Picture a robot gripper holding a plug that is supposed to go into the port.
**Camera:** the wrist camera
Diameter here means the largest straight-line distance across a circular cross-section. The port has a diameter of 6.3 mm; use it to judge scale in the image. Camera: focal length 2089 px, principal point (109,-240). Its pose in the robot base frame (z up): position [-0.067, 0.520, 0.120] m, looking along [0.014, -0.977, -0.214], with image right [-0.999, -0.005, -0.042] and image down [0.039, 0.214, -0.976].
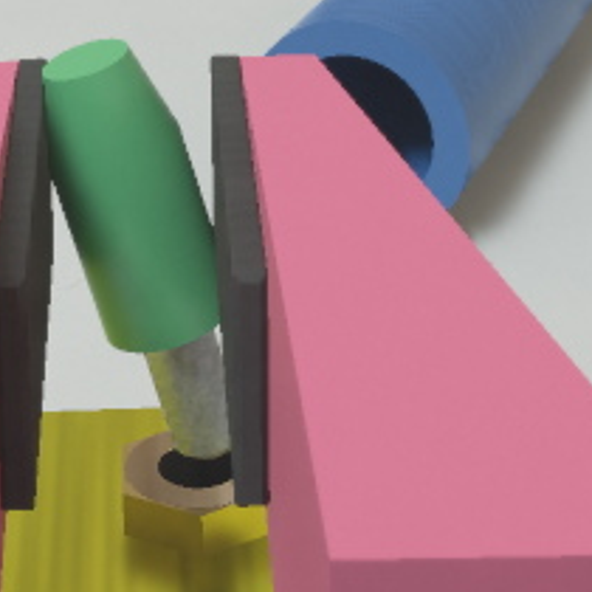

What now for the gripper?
Swing the plug's top 15 degrees right, pivoting on its tip. Shift the plug 1.1 mm left and 2.2 mm away from the camera. Then guide it straight in.
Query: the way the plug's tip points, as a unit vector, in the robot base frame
[-0.26, -0.01, -0.97]
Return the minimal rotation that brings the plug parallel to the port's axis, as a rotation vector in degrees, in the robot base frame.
[1, -15, 0]
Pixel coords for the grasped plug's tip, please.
(212,443)
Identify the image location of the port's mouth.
(198,466)
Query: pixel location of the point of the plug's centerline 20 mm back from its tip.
(133,206)
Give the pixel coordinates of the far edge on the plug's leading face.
(212,429)
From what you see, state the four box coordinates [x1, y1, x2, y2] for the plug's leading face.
[188, 428, 237, 459]
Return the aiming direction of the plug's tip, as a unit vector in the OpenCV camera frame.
[0.30, 0.93, 0.22]
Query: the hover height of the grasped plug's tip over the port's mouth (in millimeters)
3.2
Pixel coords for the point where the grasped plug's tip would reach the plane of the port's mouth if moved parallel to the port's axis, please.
(214,481)
